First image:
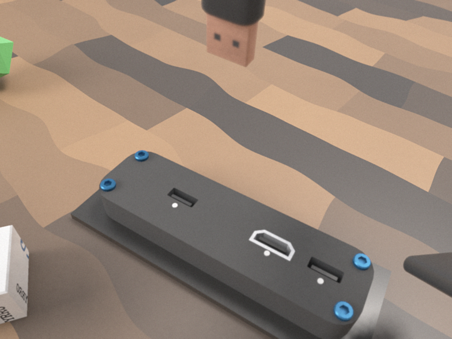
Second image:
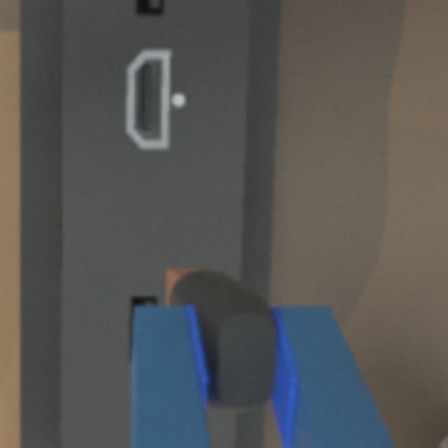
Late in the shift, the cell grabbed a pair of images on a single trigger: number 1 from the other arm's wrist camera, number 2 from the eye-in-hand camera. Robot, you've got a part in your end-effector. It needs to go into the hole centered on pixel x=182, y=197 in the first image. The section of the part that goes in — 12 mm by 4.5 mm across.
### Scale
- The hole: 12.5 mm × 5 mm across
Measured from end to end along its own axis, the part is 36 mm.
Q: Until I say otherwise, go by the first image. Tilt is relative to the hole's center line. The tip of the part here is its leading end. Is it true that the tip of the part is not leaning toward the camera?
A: Yes

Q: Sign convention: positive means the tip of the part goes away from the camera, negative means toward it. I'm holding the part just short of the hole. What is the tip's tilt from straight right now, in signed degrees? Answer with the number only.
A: 7

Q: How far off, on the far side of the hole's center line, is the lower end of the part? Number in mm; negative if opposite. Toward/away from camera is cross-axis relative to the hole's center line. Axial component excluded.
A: -10.3

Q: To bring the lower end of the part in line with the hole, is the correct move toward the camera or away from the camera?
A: away

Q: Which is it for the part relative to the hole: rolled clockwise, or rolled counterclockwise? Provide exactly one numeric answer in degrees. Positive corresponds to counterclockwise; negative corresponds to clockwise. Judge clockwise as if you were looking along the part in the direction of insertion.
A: 0
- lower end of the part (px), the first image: (230, 55)
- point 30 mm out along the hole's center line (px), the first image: (179, 142)
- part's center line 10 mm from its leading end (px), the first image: (232, 19)
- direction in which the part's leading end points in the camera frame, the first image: [-0.04, 0.61, 0.79]
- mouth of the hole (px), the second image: (143, 329)
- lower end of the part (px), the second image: (182, 311)
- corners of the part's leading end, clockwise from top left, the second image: (167, 268), (199, 267), (197, 354), (165, 354)
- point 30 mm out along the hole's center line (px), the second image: (156, 370)
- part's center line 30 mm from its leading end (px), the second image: (235, 351)
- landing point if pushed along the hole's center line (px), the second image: (145, 228)
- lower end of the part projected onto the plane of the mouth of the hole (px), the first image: (220, 216)
